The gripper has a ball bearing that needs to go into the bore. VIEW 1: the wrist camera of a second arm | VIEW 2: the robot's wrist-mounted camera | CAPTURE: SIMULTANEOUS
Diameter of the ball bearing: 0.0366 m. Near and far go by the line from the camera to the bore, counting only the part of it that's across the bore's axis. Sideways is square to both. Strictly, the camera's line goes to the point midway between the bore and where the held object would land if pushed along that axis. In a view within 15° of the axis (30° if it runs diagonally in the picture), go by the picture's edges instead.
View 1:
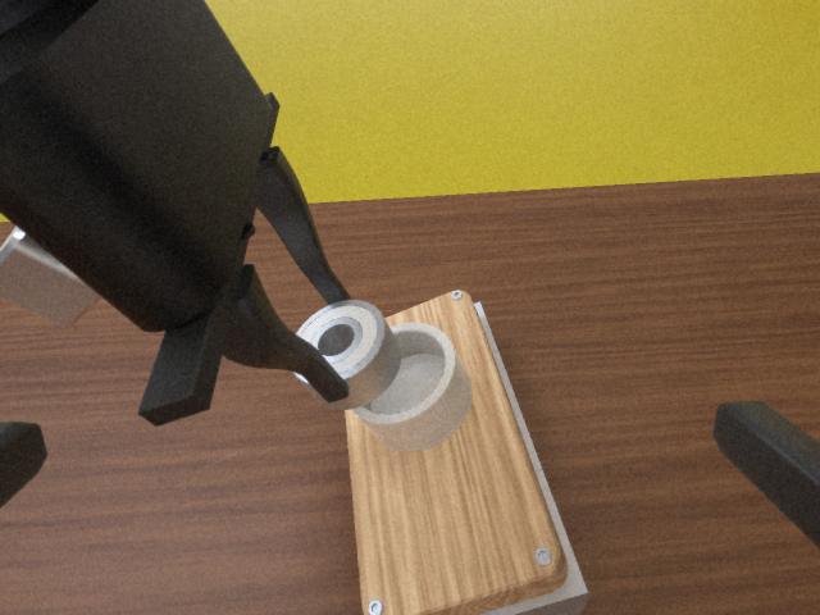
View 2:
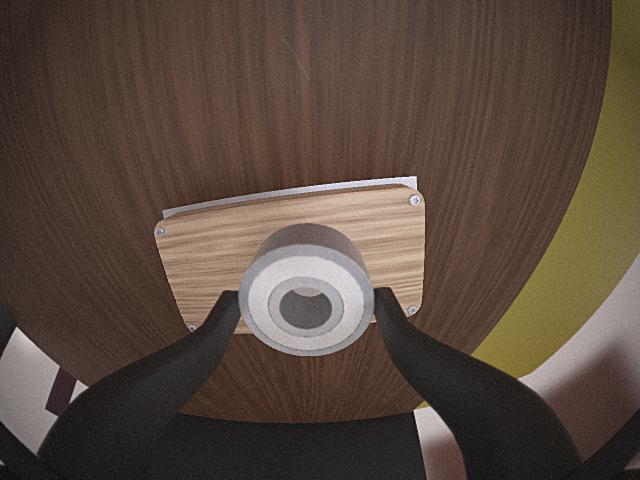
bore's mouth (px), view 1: x=397, y=369
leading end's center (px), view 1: x=354, y=366
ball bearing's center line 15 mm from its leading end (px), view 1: x=337, y=342
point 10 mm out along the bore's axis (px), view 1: x=387, y=354
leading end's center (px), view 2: x=308, y=278
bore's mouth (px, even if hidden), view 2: x=311, y=297
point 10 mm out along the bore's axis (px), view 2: x=311, y=313
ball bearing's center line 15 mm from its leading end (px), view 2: x=305, y=305
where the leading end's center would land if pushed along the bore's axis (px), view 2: x=309, y=265
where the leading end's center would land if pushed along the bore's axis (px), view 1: x=365, y=380

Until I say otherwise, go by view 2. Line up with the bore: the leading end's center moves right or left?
right

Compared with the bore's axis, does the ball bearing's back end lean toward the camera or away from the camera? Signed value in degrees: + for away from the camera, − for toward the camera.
3

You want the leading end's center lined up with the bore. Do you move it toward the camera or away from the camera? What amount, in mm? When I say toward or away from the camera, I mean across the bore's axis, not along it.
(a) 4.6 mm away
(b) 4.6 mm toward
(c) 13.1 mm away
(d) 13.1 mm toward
c

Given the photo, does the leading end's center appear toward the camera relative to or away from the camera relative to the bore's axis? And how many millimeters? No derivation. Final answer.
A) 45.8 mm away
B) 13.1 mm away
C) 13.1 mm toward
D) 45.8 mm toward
C

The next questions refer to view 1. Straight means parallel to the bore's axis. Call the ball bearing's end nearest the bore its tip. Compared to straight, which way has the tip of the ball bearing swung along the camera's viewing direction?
Away from the camera
